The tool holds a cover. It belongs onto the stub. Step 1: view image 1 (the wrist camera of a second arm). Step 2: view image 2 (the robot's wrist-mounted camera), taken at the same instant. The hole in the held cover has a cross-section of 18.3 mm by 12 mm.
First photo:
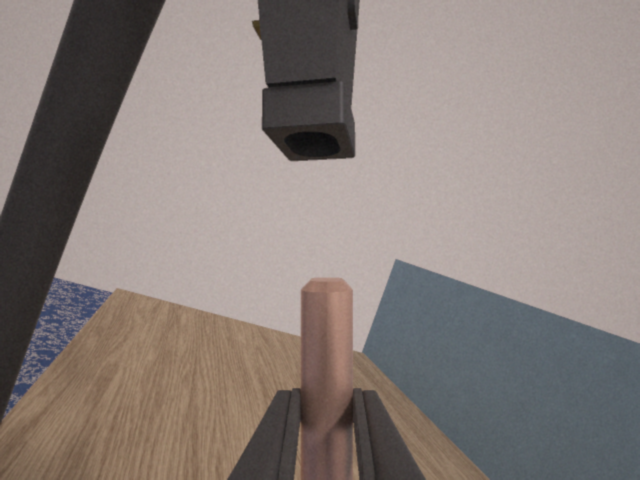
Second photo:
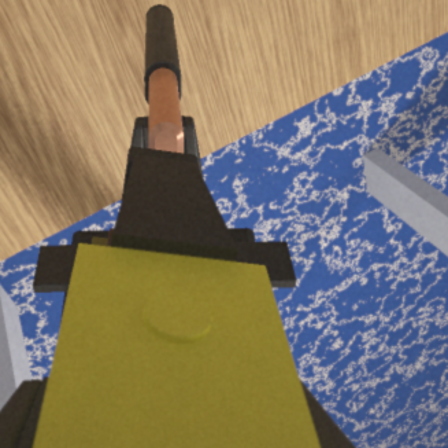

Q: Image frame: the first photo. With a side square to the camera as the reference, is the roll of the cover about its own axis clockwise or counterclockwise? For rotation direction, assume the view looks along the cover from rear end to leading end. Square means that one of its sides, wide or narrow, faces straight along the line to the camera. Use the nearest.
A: Clockwise
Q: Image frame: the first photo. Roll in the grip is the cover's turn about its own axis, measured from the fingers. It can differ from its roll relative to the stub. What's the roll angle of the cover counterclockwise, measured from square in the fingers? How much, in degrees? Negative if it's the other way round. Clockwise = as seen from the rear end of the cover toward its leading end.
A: -9
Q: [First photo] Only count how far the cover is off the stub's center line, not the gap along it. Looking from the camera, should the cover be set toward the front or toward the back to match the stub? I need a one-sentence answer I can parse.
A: It should be set toward the front.
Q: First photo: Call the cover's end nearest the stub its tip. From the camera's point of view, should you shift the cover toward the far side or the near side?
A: The near side
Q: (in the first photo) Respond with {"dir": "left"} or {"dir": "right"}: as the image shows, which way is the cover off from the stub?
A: {"dir": "left"}
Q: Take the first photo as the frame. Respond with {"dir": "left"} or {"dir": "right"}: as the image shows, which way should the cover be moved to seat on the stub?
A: {"dir": "right"}
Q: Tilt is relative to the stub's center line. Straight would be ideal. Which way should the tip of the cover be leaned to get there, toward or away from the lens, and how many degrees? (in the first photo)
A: Away from the lens, 4°
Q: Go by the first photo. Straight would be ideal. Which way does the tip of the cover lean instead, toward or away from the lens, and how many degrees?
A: Toward the lens, 4°
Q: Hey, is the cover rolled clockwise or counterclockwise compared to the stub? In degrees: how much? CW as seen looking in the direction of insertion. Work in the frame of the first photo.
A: Clockwise, 9°
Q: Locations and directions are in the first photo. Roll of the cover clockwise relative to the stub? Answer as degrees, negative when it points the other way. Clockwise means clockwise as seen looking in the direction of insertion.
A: 9
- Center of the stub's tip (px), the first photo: (326, 279)
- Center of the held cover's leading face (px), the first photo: (313, 145)
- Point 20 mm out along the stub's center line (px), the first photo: (326, 189)
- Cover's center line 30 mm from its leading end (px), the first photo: (313, 23)
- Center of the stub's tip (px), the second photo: (166, 149)
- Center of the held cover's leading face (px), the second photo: (156, 191)
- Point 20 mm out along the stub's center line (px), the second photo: (167, 182)
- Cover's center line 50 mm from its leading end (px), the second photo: (157, 324)
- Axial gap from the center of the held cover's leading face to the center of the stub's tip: 30.8 mm
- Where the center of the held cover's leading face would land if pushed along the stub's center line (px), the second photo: (155, 138)
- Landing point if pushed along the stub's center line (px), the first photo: (313, 278)
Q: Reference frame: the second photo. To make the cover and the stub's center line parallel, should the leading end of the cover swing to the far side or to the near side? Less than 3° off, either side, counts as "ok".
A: Near side
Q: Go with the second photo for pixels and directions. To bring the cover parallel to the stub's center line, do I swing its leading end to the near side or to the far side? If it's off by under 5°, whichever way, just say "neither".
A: neither
